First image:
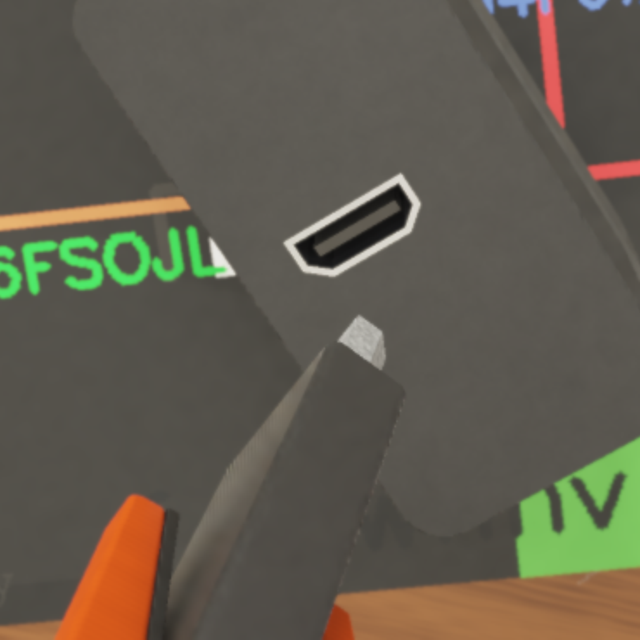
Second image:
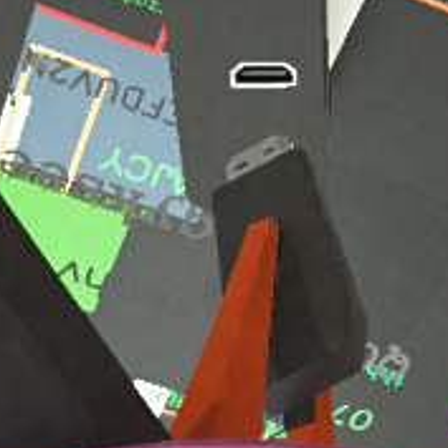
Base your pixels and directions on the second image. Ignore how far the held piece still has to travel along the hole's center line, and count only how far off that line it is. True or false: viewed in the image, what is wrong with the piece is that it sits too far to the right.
True

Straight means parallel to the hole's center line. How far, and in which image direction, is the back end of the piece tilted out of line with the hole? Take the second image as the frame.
13° to the right

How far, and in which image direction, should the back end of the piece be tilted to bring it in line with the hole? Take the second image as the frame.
13° to the left

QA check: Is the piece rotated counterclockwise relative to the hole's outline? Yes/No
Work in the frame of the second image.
Yes

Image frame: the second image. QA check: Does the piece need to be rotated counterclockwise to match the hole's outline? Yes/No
No
